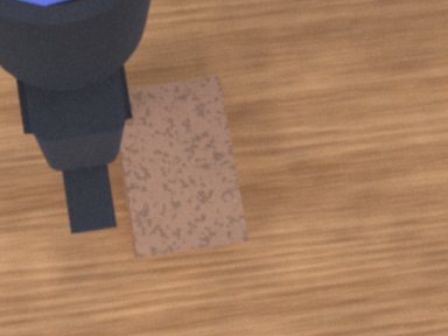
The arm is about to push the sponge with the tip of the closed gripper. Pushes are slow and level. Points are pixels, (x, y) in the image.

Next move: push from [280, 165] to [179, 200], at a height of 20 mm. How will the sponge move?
It slides, and turns clockwise by about 30° (seen from above).
